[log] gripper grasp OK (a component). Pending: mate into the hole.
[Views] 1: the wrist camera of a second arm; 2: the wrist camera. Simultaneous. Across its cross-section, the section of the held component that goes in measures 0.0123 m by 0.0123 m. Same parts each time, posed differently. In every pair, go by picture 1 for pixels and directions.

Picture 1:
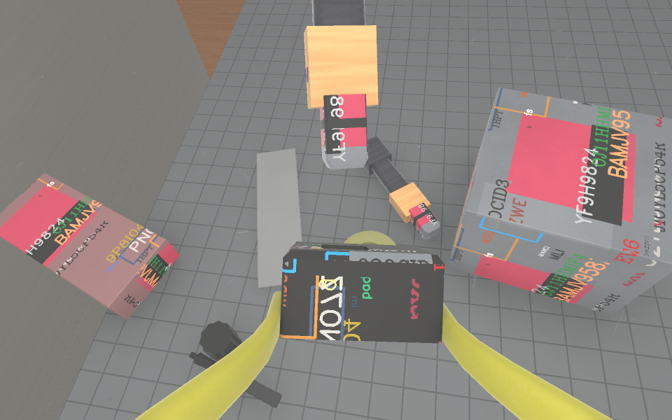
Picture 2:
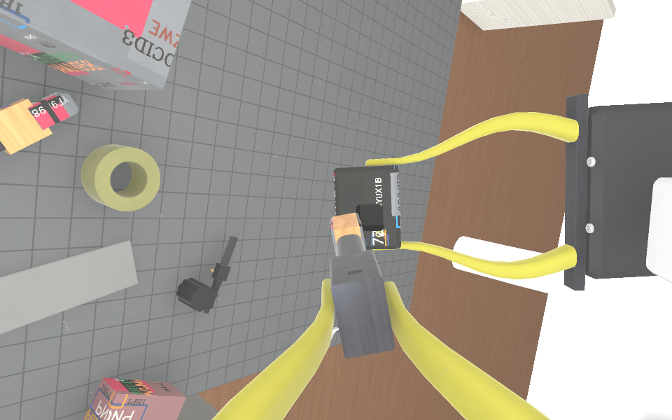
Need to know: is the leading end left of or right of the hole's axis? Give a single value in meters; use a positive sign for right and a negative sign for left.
-0.0009
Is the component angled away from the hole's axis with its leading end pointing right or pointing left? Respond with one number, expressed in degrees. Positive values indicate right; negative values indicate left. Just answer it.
5
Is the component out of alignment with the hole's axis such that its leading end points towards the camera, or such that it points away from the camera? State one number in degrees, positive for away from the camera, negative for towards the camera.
11
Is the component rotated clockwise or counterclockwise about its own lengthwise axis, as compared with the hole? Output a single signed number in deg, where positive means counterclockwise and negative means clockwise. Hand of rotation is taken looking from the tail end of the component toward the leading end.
7
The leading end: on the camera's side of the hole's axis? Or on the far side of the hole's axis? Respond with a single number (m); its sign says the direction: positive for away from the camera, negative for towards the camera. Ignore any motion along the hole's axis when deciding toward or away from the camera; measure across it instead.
0.0083

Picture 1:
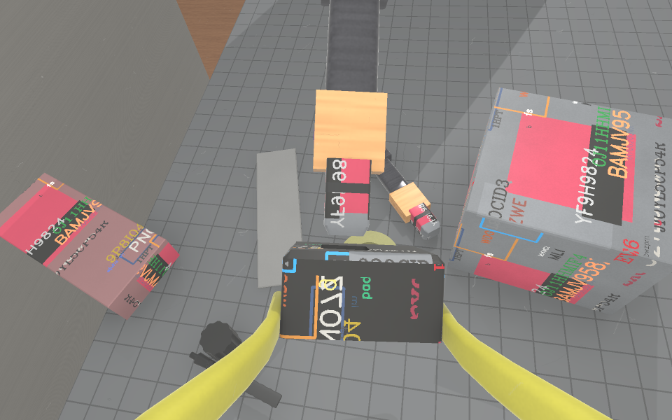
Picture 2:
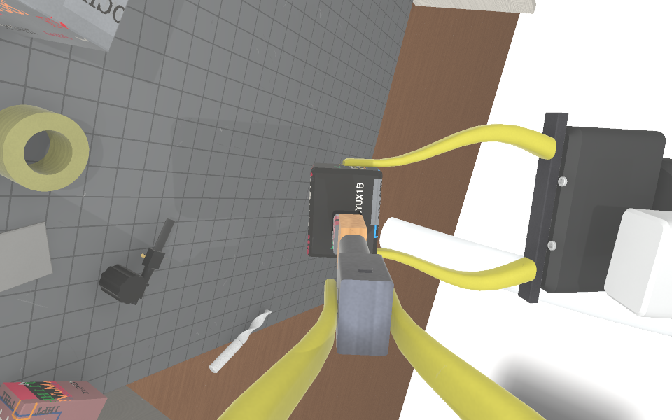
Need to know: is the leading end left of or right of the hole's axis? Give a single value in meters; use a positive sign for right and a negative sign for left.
0.0000
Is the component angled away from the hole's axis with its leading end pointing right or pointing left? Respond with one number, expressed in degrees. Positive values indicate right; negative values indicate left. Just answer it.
0
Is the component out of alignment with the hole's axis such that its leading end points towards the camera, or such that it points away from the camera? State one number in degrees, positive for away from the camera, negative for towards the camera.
0
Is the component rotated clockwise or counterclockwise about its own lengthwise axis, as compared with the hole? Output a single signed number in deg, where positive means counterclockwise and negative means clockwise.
0
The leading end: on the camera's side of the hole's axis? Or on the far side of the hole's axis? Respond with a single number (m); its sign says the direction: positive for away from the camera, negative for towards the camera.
0.0000

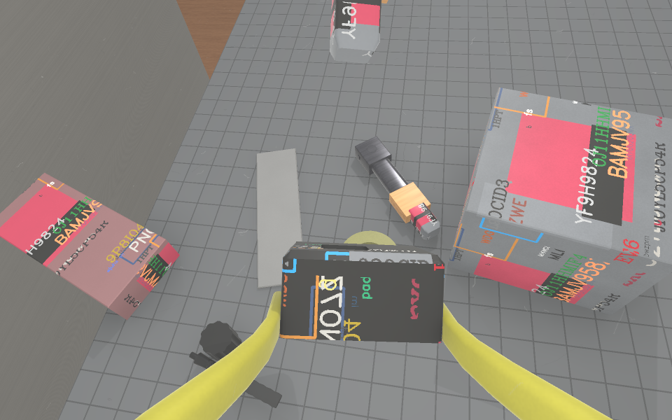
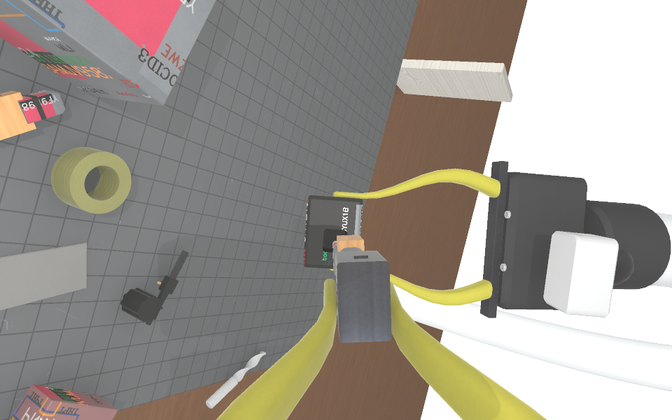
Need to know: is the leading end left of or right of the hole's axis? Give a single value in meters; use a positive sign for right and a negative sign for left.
0.0003
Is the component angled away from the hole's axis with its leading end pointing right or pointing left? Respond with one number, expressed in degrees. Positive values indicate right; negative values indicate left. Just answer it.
0
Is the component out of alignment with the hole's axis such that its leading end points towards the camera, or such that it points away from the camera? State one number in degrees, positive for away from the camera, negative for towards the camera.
-1
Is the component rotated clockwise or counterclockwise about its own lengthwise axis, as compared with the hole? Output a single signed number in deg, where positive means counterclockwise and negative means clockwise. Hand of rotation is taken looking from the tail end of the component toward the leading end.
6
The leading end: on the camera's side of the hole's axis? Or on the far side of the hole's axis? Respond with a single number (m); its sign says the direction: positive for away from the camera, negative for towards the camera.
-0.0034

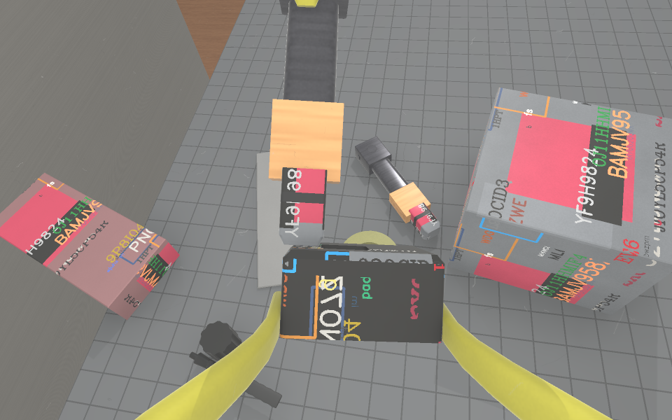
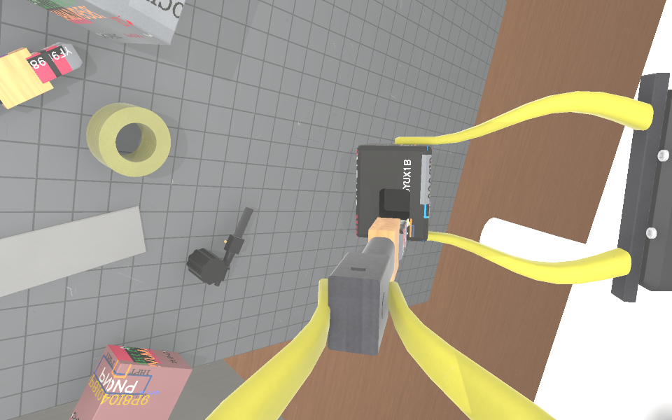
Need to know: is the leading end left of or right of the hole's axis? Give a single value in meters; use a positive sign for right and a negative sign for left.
-0.0122
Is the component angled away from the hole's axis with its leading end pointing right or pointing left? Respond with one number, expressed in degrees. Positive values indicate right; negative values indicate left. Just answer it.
-1
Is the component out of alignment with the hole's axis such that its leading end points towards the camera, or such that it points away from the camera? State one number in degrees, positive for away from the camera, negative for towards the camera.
0
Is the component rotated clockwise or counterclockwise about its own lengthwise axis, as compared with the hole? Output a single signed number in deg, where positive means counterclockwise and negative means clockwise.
0
